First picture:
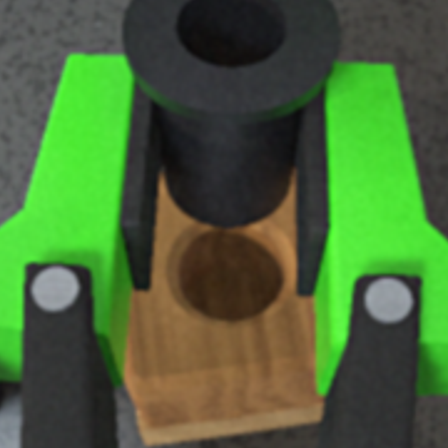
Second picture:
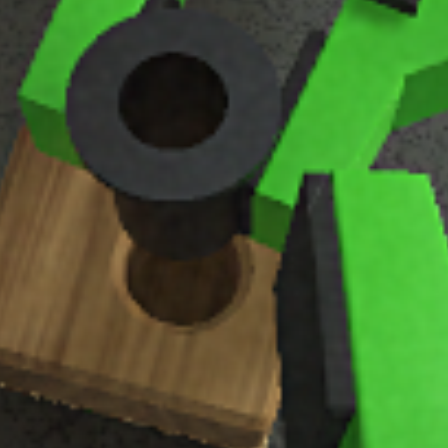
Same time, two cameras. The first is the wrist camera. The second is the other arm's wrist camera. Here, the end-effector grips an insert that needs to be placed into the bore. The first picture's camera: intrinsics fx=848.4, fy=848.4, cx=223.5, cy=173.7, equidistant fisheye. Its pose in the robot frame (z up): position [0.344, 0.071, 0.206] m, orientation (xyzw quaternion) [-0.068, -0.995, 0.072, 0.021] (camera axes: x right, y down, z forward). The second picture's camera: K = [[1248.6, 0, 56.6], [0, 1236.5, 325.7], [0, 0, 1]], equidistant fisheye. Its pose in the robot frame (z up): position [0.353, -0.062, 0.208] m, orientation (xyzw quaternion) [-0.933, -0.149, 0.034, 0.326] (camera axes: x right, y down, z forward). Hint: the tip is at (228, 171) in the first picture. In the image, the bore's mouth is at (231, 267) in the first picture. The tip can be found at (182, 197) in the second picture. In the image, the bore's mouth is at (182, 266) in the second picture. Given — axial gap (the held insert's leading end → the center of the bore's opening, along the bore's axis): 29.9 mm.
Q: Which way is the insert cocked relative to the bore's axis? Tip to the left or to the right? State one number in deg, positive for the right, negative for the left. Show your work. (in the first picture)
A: Tip at (228, 171)
20 mm back along its center line: (230, 80)
If it were straight, that would be at (224, 80)
The difference has a component of 6.2 px to the right
At about 8.44 px/mm, that's 6.2 / 8.44 = 0.7 mm
Its back end leans asin(0.7 / 20) = 2° that way, so its tip points to the left
Final answer: -2

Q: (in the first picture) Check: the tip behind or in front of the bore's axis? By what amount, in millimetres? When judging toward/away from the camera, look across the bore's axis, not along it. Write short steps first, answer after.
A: The first picture: tip at (228, 171), bore at (231, 267)
The second picture: tip at (182, 197), bore at (182, 266)
Let g be the gap along the axis, d the offset away from the first picture's camera, and s the offset to the right in the first picture
s ≈ 0.2 mm
In the first picture it looks 13.1 mm out along the axis: 0.44 g + 0.9 d = 13.1
In the second picture it looks 9.2 mm out along the axis: 0.3 g - 0.89 d + 0.34 s = 9.2
Solving: g = 30.0 mm, d = -0.1 mm
Final answer: 0.1 mm in front
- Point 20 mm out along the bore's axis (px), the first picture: (228, 207)
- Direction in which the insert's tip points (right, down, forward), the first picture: [-0.01, 0.54, 0.84]
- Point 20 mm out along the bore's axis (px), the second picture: (183, 223)
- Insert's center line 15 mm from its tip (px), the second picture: (177, 152)
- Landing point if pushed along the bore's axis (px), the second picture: (181, 264)
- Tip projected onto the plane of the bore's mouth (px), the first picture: (232, 268)

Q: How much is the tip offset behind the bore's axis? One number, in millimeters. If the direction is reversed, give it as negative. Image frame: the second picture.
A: 0.2
